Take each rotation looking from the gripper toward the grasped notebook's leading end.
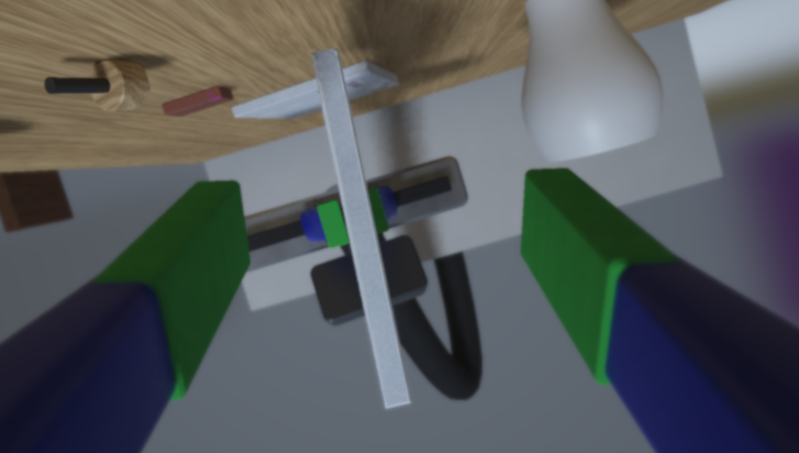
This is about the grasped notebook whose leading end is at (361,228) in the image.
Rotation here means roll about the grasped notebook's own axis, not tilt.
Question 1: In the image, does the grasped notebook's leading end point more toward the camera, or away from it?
toward
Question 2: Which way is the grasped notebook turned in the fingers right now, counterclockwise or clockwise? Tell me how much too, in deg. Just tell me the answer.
5° counterclockwise
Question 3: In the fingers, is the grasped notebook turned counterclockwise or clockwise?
counterclockwise
